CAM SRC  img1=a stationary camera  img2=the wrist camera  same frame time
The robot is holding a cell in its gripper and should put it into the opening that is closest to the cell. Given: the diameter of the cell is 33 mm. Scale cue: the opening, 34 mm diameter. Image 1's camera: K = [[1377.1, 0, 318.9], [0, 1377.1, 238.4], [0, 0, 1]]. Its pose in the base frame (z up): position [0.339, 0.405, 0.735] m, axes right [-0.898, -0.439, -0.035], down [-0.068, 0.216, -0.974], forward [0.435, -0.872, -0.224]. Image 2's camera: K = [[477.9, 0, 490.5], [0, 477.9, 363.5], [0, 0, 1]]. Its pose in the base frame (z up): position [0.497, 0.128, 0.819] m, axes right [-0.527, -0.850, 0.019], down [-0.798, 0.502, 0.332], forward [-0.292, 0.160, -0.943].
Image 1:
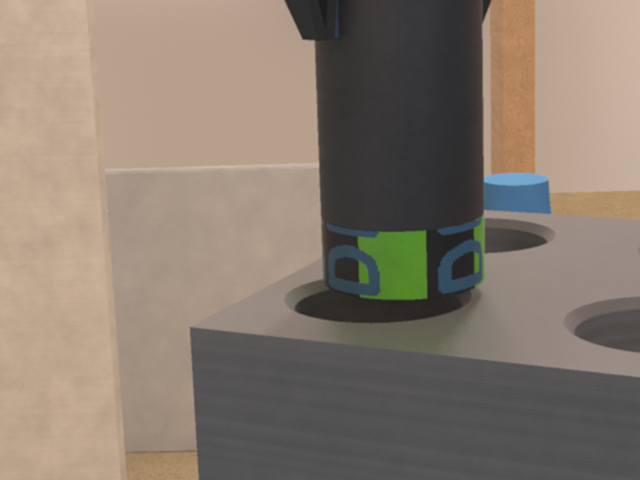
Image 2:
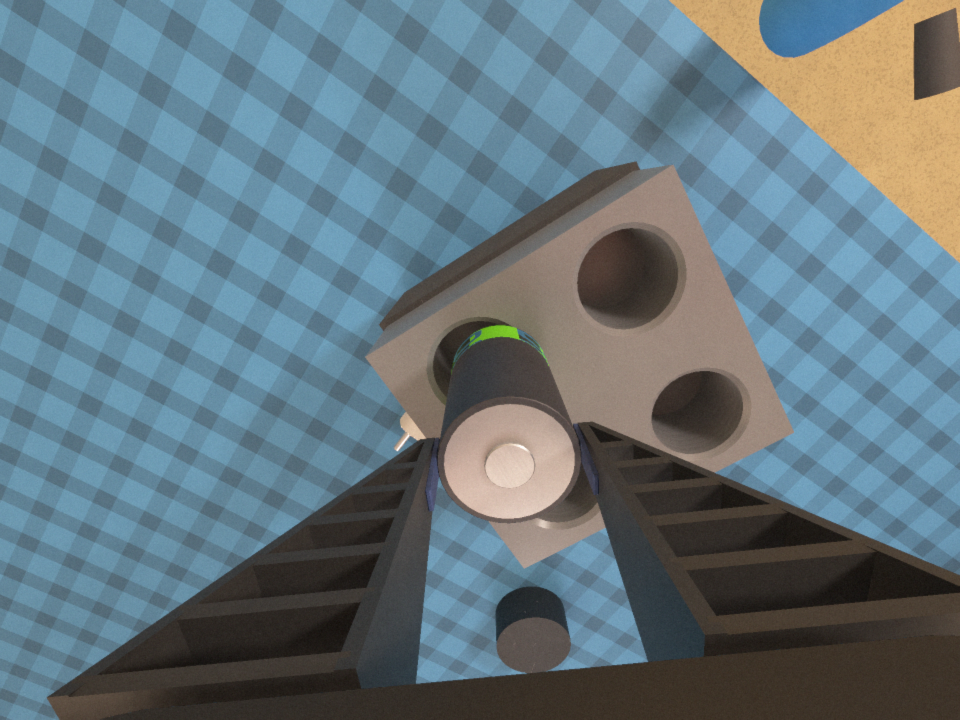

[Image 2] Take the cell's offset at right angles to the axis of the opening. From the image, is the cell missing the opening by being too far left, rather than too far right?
No

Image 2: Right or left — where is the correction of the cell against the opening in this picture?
Left
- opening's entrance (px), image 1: (377, 296)
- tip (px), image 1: (403, 279)
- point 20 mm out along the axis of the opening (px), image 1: (375, 199)
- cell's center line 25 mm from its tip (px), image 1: (400, 159)
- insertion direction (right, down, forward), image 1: [0.04, 0.97, 0.22]
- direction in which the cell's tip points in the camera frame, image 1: [0.04, 0.97, 0.22]
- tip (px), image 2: (499, 371)
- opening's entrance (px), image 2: (480, 369)
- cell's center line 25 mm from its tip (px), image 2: (502, 400)
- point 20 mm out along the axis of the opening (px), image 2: (480, 391)
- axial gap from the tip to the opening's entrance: 2.3 mm
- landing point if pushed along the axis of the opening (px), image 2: (499, 368)
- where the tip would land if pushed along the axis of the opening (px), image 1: (403, 290)
